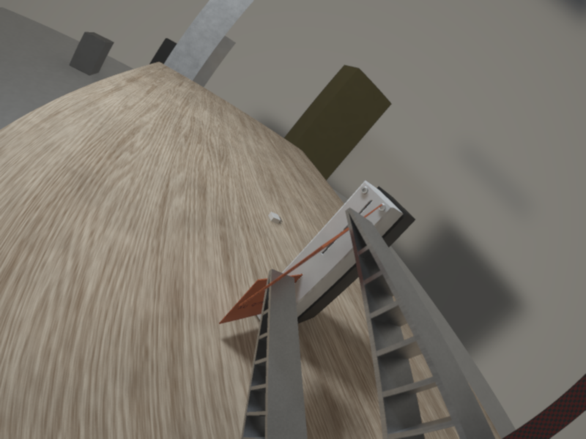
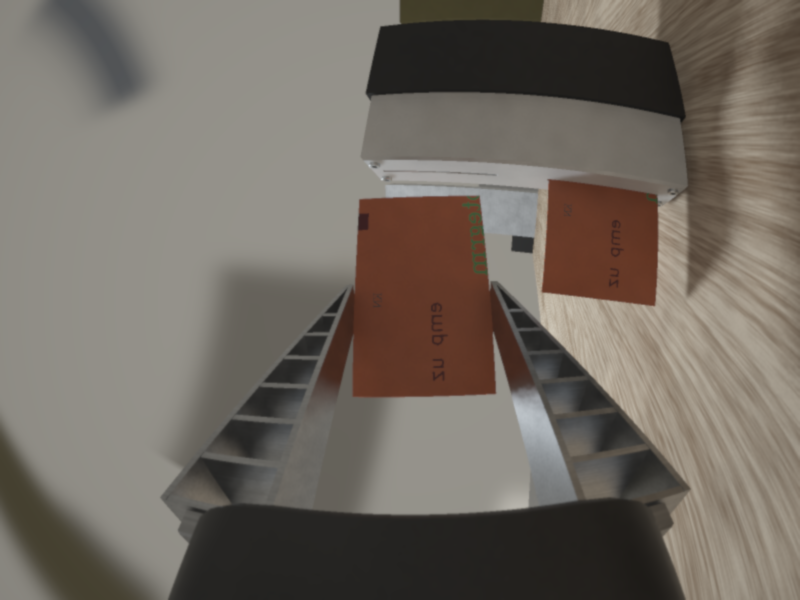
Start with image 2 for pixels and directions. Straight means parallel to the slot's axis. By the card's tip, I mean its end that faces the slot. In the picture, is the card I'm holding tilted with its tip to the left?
Yes
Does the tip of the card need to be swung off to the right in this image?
Yes.
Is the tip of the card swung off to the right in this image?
No.
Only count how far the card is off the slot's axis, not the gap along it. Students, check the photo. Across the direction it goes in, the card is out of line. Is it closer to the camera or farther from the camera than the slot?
Closer
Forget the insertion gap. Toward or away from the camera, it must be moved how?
Away from the camera
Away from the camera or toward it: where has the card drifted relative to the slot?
Toward it
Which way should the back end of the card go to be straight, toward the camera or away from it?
Away from the camera, by 16°.
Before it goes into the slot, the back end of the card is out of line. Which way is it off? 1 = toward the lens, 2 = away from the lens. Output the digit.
1
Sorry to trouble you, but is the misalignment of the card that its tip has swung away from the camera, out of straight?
Yes
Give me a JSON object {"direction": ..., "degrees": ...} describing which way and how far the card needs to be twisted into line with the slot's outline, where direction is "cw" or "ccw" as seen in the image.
{"direction": "ccw", "degrees": 12}
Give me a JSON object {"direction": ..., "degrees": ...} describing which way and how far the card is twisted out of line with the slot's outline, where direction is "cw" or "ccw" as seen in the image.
{"direction": "cw", "degrees": 12}
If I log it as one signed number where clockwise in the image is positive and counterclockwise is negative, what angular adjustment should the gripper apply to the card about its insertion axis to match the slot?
-12°
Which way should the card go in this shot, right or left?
It should go right.
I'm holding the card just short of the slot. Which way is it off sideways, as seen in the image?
Left.
